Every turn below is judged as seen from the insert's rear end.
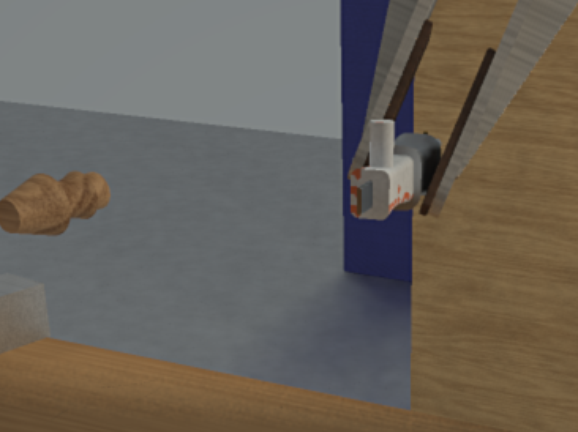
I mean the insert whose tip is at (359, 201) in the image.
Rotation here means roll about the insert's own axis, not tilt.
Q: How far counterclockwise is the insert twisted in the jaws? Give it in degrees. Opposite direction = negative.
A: -21
